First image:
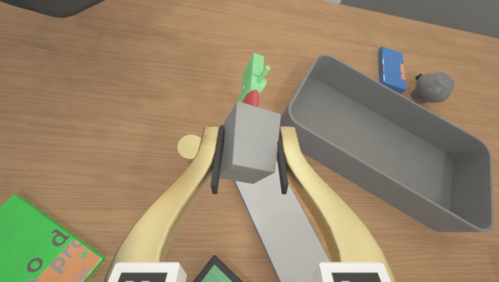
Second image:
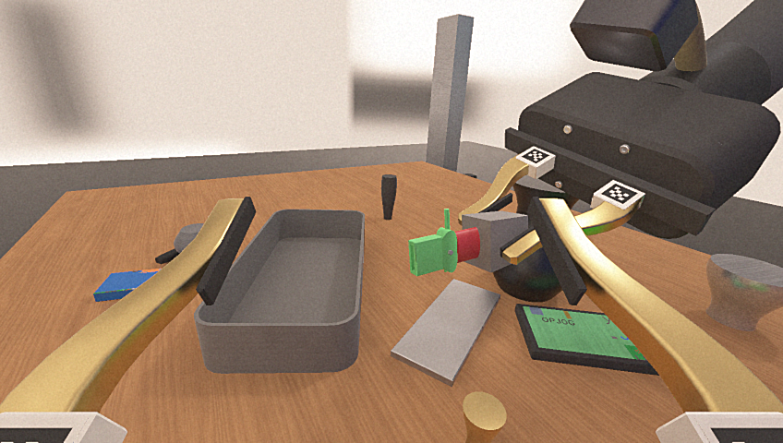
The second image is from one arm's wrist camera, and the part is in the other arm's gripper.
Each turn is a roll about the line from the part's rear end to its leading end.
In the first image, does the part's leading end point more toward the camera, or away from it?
away
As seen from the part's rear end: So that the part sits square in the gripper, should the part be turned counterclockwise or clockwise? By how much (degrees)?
counterclockwise, 22°
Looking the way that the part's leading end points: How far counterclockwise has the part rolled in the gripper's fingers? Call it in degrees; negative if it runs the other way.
-22
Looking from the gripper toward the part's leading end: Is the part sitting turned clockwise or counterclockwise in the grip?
clockwise
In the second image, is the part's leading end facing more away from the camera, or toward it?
toward
